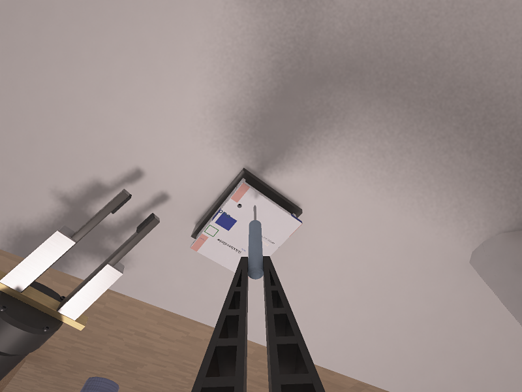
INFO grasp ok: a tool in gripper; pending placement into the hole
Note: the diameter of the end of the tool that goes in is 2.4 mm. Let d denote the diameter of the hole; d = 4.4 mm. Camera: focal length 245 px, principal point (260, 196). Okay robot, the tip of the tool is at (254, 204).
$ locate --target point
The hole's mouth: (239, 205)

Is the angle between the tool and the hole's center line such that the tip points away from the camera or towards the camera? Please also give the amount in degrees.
1.7° towards
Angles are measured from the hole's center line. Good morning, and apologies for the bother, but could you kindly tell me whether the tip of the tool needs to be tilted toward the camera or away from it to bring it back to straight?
Away
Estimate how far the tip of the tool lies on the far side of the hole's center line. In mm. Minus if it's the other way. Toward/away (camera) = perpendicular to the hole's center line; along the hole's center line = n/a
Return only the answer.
-6.6
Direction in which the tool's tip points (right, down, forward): [-0.03, -0.47, 0.88]
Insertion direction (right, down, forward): [-0.03, -0.44, 0.90]
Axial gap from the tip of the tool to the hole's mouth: 9.2 mm
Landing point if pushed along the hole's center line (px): (254, 200)
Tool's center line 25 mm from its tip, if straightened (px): (255, 219)
